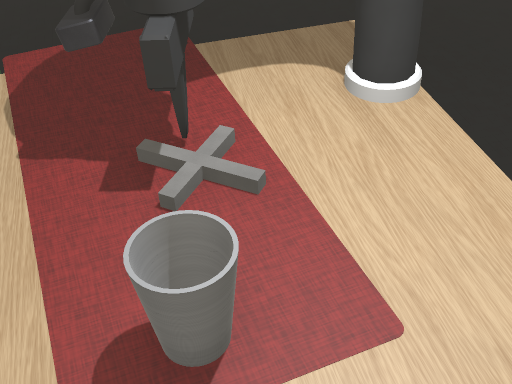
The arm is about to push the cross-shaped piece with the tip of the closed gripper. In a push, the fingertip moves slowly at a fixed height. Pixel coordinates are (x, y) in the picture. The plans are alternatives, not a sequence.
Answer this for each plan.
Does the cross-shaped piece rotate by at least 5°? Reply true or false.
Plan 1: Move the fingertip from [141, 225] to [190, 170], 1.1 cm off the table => false
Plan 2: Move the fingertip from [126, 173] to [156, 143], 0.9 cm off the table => true
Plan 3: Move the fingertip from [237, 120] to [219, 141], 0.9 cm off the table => false
